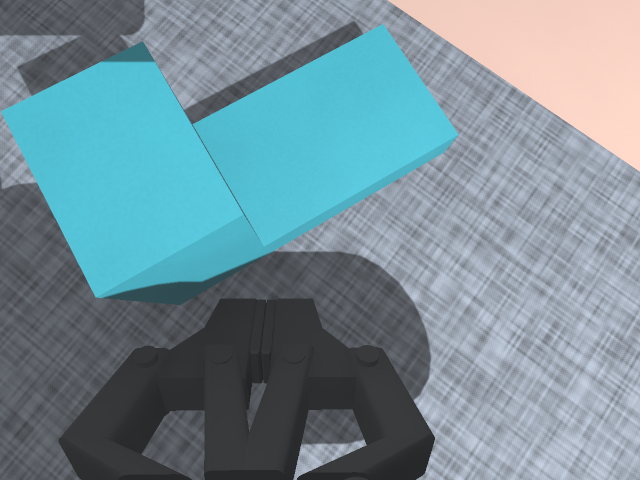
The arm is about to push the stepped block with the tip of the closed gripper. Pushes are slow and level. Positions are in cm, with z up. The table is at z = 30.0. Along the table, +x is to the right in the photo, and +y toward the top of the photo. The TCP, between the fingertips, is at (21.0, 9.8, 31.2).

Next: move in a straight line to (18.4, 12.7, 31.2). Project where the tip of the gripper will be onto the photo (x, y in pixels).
(170, 201)

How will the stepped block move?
It slides, and turns clockwise by about 35° (seen from above).
